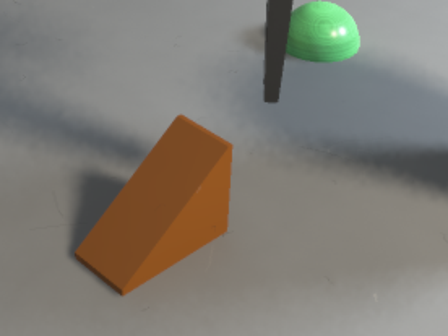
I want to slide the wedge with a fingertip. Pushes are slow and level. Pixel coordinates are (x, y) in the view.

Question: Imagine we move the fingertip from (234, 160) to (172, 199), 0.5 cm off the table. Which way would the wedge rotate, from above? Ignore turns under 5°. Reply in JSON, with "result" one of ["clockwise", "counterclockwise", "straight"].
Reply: {"result": "counterclockwise"}
